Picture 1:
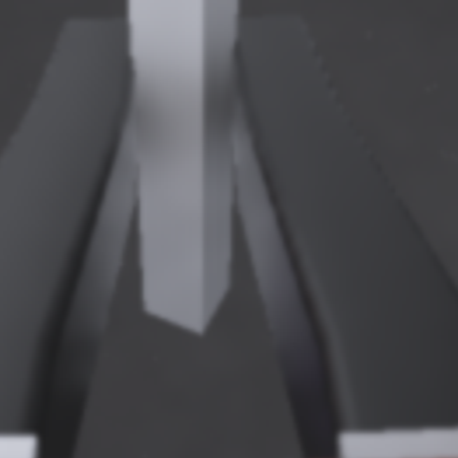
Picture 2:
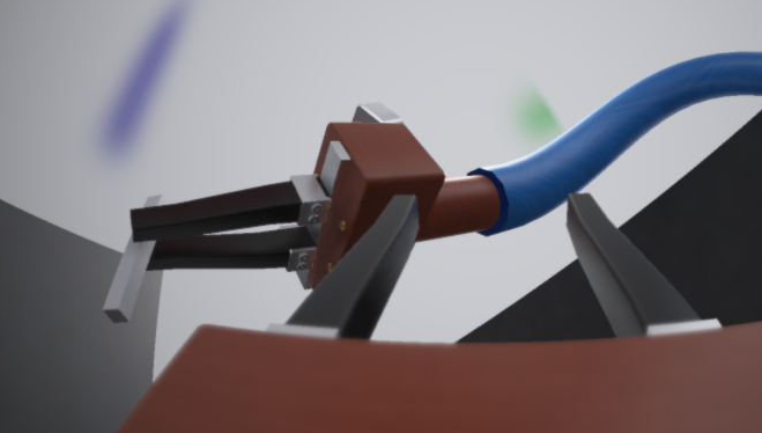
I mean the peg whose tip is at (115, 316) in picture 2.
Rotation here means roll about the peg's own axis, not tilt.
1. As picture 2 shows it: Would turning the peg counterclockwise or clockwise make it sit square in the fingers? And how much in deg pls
27 degrees clockwise
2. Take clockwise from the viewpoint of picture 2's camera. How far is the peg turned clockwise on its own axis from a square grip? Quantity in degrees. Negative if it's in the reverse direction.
-27
